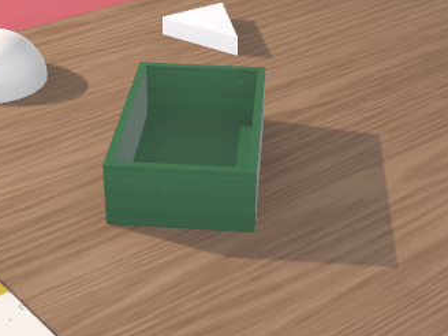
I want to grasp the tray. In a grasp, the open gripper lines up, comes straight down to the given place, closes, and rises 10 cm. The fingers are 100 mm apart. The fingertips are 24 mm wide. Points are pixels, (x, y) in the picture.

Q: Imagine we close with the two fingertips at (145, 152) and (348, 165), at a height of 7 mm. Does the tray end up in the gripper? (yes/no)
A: no
